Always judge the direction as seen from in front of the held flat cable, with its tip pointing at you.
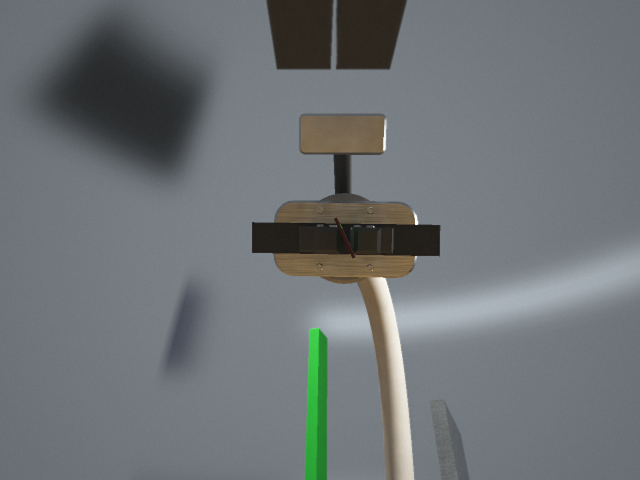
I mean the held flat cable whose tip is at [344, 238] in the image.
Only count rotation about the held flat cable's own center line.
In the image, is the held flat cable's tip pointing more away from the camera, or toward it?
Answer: Toward
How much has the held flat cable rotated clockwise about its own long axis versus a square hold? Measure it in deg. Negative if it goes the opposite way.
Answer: -26
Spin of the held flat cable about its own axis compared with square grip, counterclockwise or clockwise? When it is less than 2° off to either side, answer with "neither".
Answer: Counterclockwise
